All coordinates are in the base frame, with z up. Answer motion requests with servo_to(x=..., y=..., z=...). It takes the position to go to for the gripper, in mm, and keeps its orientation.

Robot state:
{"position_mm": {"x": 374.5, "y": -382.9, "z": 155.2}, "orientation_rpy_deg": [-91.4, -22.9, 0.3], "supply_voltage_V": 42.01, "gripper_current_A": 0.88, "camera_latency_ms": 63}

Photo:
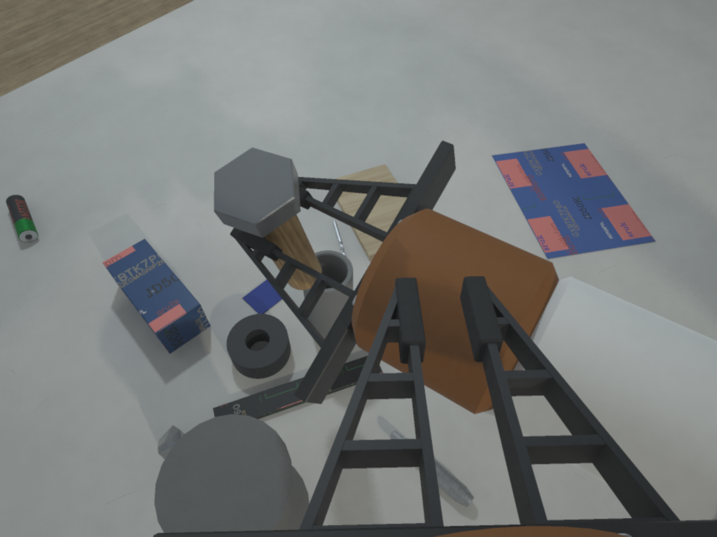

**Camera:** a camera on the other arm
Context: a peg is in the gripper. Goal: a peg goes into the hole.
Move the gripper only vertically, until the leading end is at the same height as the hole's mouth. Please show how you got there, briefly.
Now at {"x": 374.5, "y": -382.9, "z": 155.2}
Move by {"x": 0.0, "y": 0.0, "z": -21.0}
x: 374.5 + 0.0 = 374.5
y: -382.9 + 0.0 = -382.9
z: 155.2 - 21.0 = 134.2
So: servo_to(x=374.5, y=-382.9, z=134.2)
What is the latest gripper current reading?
0.88 A
